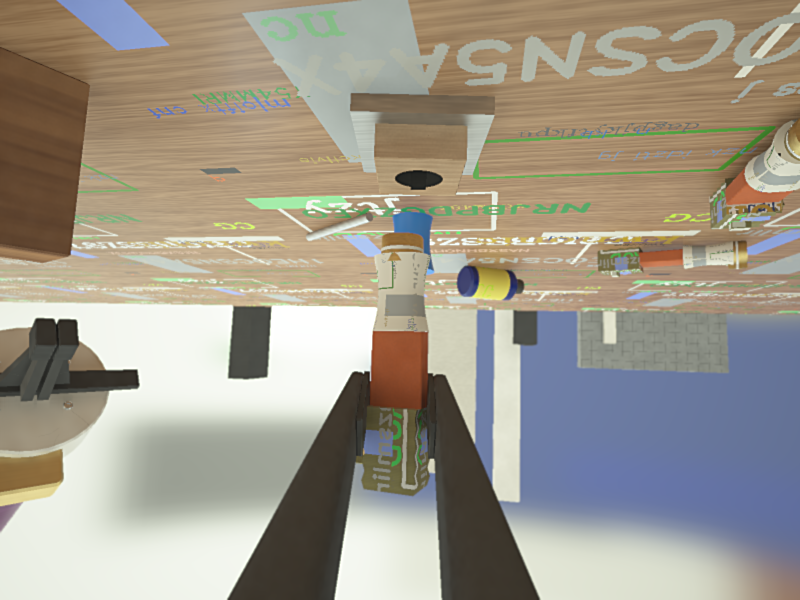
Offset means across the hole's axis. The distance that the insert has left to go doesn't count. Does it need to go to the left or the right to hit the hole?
right
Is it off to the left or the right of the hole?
left
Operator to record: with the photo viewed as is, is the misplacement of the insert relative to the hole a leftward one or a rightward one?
Leftward
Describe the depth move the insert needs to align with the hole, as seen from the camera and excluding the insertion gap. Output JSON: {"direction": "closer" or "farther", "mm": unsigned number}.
{"direction": "closer", "mm": 6.8}
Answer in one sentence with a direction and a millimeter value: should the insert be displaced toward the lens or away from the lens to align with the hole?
It should be displaced 6.8 mm toward the lens.
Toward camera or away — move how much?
6.8 mm toward the camera.
